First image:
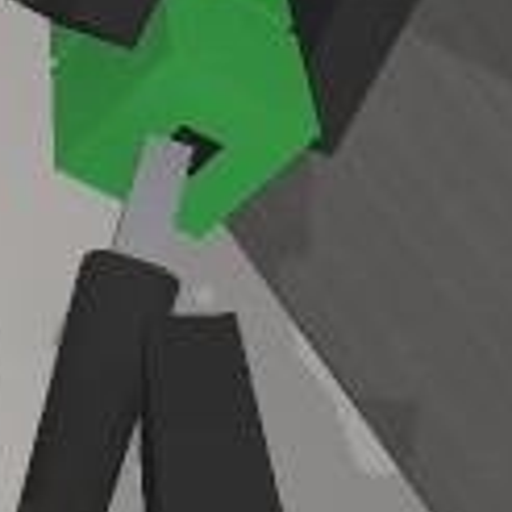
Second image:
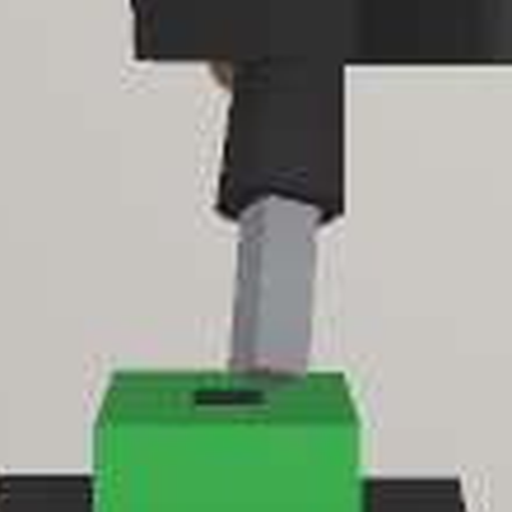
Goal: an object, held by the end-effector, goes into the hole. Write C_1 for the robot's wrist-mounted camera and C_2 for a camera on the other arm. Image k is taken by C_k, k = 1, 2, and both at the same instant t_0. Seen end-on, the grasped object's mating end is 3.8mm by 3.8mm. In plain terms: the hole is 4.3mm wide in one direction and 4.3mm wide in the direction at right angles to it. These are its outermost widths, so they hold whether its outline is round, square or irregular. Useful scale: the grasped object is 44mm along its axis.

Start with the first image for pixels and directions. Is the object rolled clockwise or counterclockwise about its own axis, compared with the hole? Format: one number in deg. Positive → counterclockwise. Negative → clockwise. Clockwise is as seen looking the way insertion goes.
24.9
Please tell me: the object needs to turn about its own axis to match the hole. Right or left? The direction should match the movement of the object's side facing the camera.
Right
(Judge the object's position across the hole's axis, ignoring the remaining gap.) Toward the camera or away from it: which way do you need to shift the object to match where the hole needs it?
Away
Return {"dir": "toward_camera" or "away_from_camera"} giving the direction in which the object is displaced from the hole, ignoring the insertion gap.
{"dir": "toward_camera"}
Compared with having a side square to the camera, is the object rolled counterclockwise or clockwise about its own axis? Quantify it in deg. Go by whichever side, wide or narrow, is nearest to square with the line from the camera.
Can't tell exactly from this view: somewhere between 24.0° clockwise and 6.0° counterclockwise. A closer look or another angle would help.
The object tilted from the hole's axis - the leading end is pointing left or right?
Right
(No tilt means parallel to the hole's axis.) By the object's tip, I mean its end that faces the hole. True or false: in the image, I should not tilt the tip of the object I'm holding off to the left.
False
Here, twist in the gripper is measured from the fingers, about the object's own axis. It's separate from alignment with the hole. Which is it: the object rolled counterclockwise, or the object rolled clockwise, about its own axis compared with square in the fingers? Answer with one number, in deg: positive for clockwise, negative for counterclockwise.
9.1
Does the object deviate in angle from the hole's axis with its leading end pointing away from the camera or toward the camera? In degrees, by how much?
16.6° toward
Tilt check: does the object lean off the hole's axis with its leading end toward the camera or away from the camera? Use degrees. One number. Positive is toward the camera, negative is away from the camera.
16.6
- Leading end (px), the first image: (166, 148)
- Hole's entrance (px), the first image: (187, 151)
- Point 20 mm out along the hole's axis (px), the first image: (216, 355)
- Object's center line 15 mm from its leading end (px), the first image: (115, 324)
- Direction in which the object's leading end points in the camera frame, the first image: [0.29, -0.80, 0.53]
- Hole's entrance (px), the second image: (228, 396)
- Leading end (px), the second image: (268, 377)
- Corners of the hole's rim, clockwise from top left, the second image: (194, 388), (261, 389), (263, 404), (192, 403)
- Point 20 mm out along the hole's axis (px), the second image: (229, 76)
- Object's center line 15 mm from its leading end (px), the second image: (283, 155)
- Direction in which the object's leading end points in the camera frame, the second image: [-0.08, 0.91, -0.42]
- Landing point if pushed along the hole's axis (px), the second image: (267, 397)
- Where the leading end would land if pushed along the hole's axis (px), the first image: (164, 137)
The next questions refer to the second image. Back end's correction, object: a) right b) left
b
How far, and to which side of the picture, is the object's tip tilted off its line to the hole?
3.9° to the left
